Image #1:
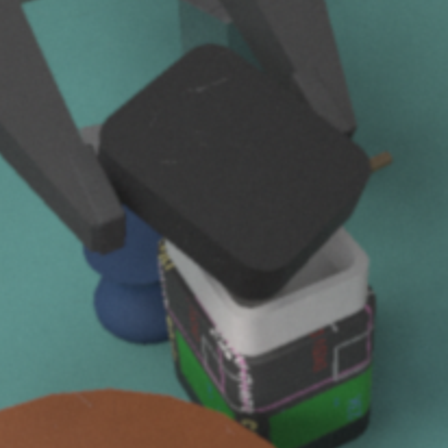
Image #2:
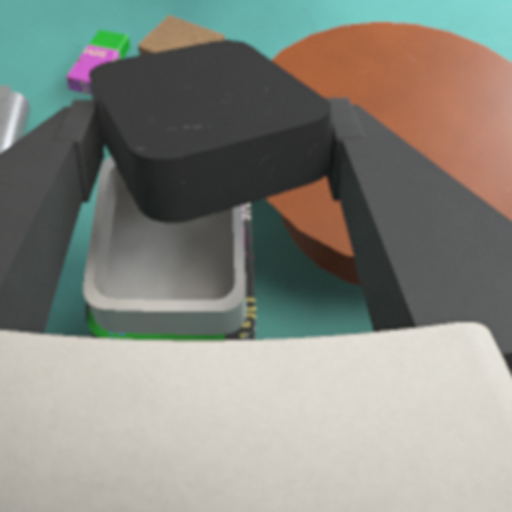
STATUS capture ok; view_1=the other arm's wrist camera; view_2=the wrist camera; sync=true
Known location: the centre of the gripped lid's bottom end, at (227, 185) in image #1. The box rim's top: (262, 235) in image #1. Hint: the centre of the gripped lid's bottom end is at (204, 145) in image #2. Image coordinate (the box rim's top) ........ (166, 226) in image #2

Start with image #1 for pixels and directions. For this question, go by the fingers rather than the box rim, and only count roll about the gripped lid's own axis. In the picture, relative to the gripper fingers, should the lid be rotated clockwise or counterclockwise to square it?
It should be rotated clockwise.
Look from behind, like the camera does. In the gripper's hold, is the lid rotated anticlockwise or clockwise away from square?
It's rotated anticlockwise by 23 degrees.
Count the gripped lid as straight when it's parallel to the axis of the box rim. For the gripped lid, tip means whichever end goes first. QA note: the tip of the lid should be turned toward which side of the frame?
Right
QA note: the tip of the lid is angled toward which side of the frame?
Left
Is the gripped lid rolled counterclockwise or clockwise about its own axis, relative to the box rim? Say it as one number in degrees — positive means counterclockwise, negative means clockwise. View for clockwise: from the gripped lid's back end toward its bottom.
24
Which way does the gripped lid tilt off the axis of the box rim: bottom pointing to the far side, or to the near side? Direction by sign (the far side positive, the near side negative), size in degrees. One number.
16
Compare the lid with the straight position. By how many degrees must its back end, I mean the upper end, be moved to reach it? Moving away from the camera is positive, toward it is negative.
+16°
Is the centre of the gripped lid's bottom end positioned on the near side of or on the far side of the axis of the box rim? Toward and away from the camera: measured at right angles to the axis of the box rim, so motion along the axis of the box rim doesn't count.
Near side
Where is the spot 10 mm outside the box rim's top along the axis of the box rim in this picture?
(260, 207)
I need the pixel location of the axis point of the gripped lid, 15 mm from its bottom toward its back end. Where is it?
(236, 150)
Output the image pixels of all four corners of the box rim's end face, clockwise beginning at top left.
(154, 205), (282, 157), (377, 267), (239, 326)
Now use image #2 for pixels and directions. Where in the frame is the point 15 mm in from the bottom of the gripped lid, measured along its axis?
(199, 89)
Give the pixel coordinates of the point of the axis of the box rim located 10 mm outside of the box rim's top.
(162, 204)
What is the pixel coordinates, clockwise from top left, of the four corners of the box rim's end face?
(103, 153), (240, 153), (246, 310), (80, 307)
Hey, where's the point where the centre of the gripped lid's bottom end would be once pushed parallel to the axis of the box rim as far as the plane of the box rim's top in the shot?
(209, 210)
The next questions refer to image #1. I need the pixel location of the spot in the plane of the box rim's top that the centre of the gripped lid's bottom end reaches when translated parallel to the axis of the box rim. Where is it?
(233, 262)
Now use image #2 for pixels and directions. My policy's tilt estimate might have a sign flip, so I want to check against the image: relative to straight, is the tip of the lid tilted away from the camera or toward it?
The tip is tilted toward the camera.
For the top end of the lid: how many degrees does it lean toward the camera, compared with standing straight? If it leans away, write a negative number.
-19°
